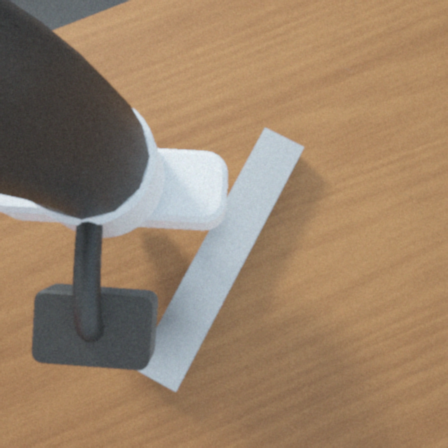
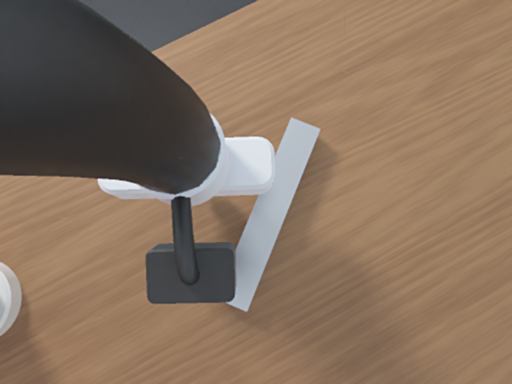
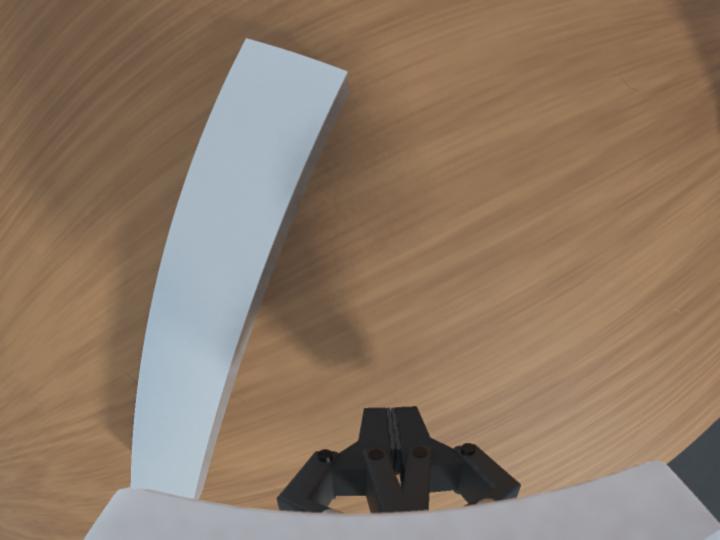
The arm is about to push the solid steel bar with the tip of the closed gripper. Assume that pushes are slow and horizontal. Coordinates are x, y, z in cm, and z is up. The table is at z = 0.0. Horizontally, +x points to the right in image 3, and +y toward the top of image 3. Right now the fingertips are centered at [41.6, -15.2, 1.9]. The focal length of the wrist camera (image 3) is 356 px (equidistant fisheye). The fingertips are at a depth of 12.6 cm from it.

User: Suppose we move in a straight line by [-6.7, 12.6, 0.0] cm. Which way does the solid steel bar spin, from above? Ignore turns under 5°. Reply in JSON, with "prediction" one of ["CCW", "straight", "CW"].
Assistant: {"prediction": "CCW"}
